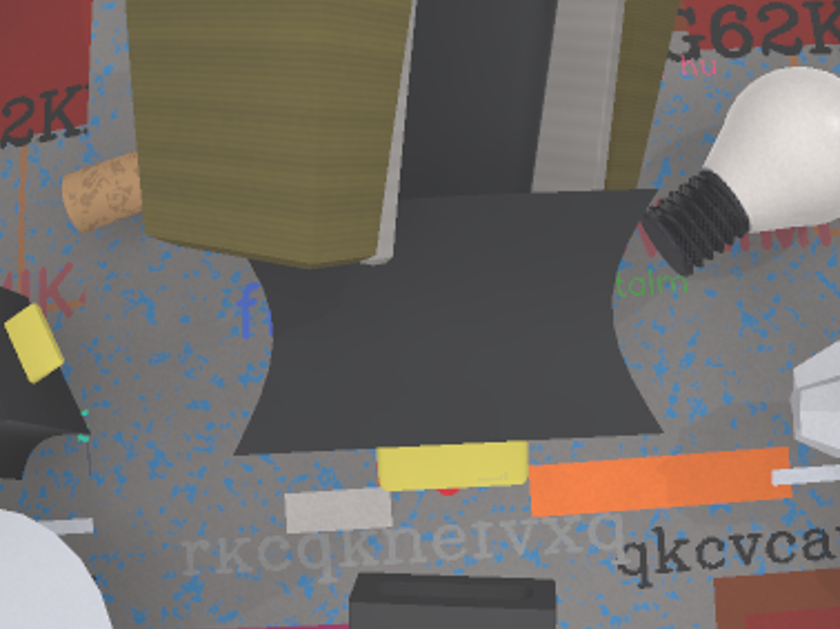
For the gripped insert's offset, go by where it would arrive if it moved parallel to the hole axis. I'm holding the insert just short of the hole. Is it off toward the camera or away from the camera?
It's off away from the camera.
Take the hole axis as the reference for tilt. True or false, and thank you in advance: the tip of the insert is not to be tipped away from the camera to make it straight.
False
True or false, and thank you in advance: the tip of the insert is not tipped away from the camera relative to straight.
True
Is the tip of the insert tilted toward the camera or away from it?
toward
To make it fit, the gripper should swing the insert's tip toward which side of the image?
Left
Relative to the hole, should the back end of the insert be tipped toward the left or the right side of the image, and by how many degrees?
Toward the right side, 4 degrees
